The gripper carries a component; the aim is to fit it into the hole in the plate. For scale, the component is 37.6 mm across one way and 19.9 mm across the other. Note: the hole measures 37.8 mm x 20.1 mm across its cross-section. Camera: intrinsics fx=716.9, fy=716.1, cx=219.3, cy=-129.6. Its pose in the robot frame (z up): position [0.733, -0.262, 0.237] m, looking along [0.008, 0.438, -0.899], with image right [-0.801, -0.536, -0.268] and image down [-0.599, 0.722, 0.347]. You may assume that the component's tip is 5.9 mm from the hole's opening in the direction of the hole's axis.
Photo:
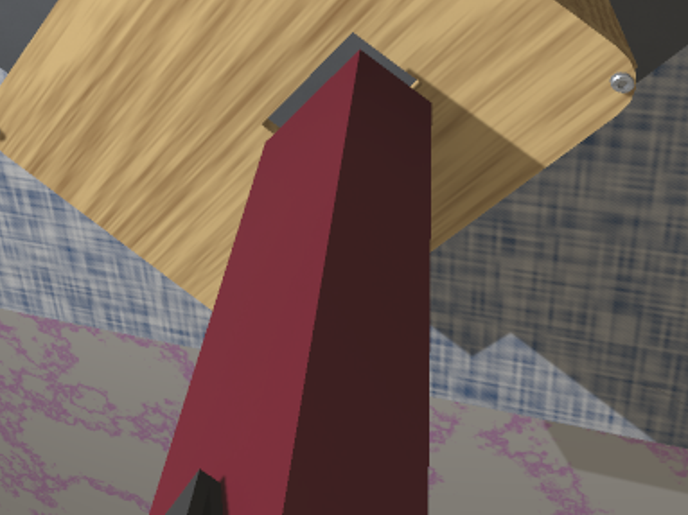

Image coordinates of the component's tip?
(344, 123)
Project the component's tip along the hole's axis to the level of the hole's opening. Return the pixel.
(347, 107)
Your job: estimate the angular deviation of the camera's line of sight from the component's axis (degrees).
40°
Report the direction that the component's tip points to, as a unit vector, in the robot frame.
[0.00, 0.00, -1.00]
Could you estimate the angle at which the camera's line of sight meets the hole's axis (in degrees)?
39°
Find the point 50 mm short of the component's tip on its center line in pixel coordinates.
(310, 315)
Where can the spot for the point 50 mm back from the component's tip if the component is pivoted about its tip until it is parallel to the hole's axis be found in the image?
(311, 316)
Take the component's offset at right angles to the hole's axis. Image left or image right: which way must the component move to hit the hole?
Image left
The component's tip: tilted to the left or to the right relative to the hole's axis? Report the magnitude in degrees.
0°
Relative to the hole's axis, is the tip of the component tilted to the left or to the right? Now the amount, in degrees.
0°
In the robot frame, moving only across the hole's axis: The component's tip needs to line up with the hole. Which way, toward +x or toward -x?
+x
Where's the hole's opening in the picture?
(337, 105)
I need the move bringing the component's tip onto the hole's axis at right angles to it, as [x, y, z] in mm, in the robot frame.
[1.9, 1.1, 0.0]
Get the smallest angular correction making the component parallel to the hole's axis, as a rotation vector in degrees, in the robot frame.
[0, 0, 0]
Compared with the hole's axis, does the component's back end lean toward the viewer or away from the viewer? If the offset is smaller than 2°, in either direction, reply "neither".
neither
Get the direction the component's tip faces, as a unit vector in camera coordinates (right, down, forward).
[0.27, -0.35, 0.90]
